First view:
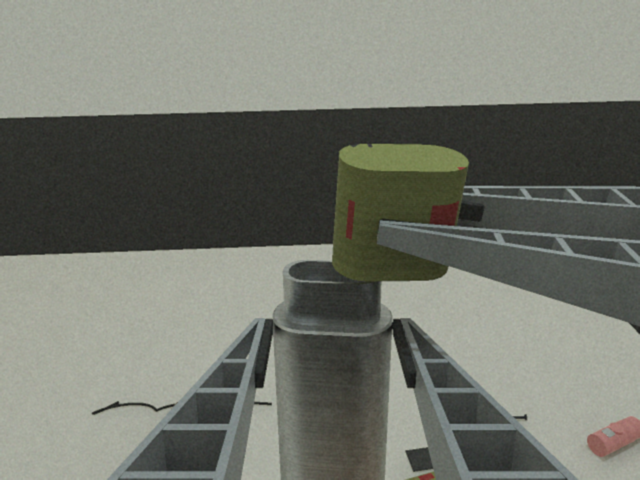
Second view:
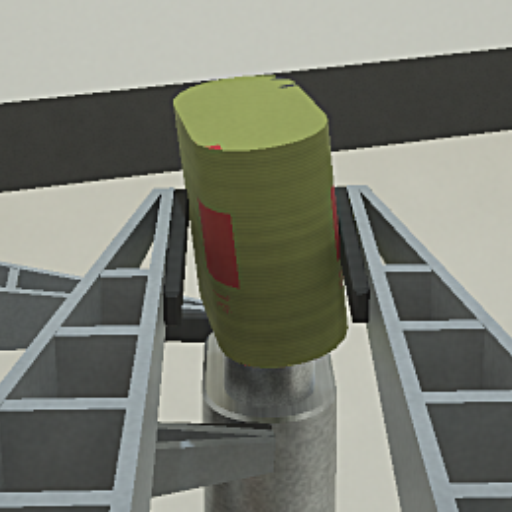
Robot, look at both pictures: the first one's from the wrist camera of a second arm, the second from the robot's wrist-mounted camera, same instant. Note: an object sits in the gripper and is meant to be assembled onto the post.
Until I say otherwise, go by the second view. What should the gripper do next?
Swing the object's tail end 6 deg right and 4 deg away from the camera, pivoting on its leading end. Roll it 11 deg clockwise, as seen from its tail end. Shift the object 1.6 cm away from the camera. Then guide it straight on.
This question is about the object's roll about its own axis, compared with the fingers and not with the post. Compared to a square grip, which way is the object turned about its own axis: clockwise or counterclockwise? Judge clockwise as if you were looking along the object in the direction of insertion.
Counterclockwise
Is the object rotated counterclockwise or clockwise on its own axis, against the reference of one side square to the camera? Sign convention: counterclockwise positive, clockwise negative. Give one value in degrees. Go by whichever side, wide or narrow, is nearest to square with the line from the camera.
10
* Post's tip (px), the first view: (332, 271)
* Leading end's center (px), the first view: (389, 263)
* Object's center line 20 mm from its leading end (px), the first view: (398, 196)
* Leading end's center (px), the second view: (270, 309)
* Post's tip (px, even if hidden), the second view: (267, 284)
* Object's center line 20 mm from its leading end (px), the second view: (255, 181)
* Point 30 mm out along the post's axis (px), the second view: (266, 102)
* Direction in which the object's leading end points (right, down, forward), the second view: [0.11, 0.96, 0.26]
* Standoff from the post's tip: 0.3 cm
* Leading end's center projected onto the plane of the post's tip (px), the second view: (270, 329)
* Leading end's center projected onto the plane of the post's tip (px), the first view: (389, 273)
